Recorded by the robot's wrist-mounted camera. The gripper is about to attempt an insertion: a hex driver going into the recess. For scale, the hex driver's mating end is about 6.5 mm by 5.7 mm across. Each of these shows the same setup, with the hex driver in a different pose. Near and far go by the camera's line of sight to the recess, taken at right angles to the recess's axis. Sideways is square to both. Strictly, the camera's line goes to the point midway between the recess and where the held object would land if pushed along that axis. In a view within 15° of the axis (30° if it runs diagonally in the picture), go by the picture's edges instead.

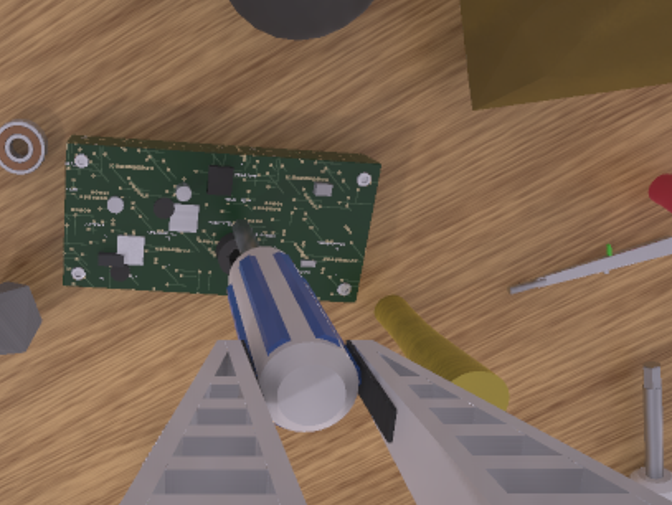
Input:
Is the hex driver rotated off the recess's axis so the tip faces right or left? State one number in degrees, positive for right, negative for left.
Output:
1
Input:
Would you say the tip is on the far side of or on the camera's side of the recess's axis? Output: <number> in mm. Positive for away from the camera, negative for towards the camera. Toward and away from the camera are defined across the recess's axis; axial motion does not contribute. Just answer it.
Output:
-9.8
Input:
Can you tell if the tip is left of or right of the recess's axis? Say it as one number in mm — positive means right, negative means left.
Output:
5.2
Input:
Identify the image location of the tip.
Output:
(240, 227)
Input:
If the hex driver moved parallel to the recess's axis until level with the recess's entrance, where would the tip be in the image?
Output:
(240, 226)

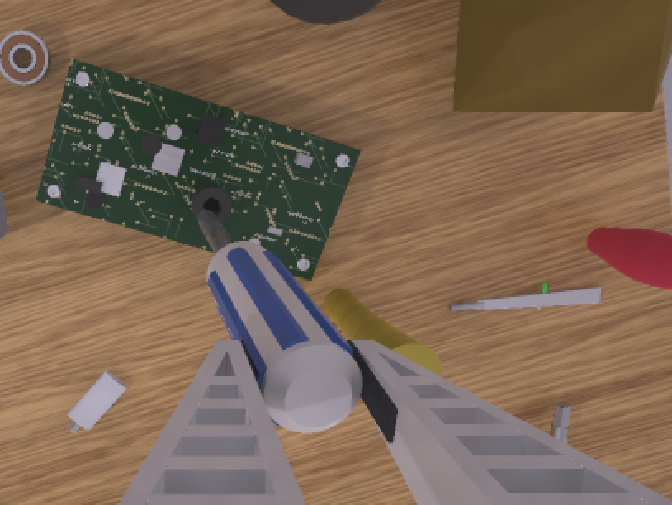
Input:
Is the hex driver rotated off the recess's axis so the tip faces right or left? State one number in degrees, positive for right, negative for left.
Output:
-3
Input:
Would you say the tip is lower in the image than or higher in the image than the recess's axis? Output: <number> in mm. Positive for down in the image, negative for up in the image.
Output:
1.2
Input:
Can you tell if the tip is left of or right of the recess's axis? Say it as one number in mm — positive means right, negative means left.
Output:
-3.7
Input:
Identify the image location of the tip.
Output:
(205, 217)
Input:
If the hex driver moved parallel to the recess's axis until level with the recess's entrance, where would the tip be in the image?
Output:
(201, 210)

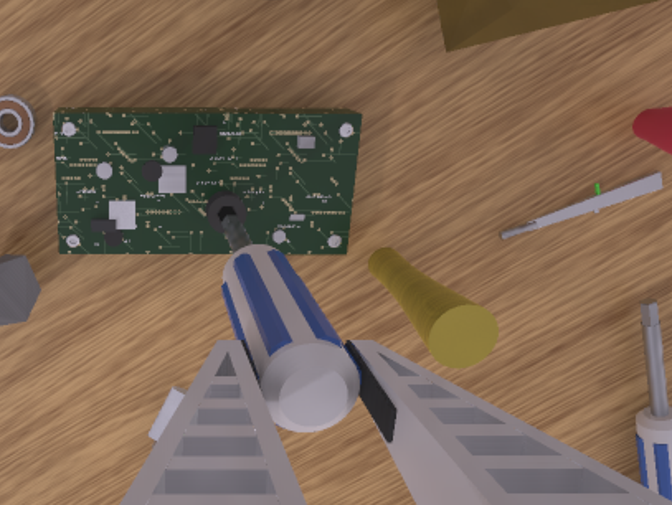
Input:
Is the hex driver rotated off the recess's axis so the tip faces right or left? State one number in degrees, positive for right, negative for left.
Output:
0
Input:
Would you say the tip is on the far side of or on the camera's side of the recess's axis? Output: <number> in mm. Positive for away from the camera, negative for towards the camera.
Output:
0.0
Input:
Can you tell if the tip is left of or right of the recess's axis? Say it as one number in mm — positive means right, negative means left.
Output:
0.0
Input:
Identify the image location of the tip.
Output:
(230, 222)
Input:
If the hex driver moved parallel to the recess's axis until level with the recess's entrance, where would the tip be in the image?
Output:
(227, 214)
